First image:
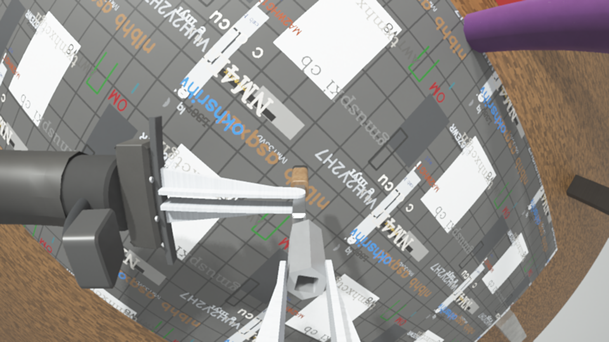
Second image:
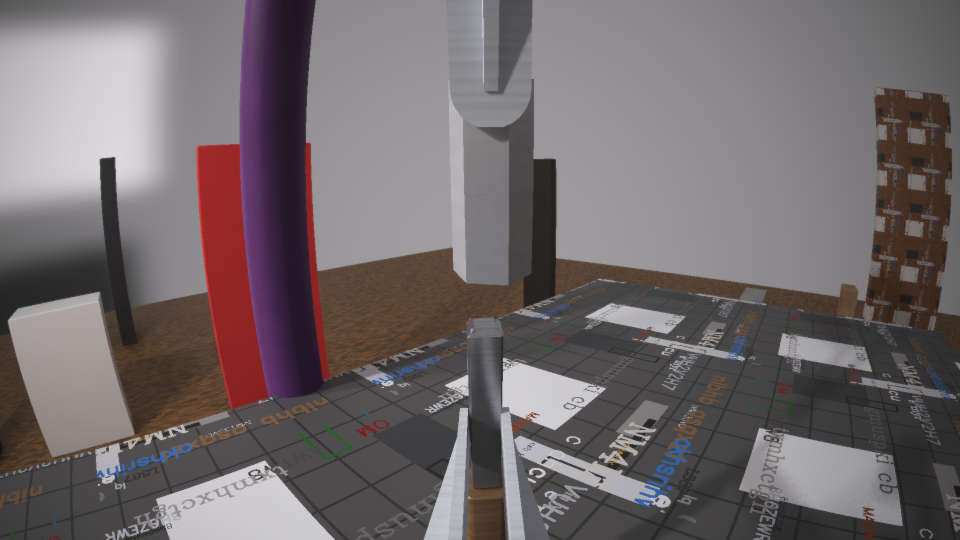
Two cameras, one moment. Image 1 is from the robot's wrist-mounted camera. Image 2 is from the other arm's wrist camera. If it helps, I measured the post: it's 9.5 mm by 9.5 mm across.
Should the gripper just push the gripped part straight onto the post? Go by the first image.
Not yet. Roll the gripped part 13 degrees anticlockwise, as seen from its rear end. Shift the gripped part 4.1 mm to the left and 2.4 mm toward the viewer. Then guide it straight on.

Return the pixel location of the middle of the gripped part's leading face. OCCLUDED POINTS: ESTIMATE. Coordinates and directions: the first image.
(305, 233)

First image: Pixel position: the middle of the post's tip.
(298, 221)

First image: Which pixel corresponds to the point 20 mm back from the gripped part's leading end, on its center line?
(305, 250)

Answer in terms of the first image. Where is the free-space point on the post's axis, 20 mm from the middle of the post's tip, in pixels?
(298, 236)

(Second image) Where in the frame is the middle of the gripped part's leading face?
(491, 272)

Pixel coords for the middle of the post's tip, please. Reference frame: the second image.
(484, 322)

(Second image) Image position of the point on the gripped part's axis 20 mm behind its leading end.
(491, 198)

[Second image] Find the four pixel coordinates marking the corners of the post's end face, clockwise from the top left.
(469, 316), (497, 315), (500, 328), (470, 330)

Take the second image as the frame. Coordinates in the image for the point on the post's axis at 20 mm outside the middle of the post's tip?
(483, 251)

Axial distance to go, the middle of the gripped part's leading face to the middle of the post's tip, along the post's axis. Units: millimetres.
12.8 mm

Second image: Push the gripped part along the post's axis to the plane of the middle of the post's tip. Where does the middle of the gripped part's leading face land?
(492, 315)

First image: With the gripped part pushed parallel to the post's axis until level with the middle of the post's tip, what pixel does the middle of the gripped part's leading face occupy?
(305, 224)
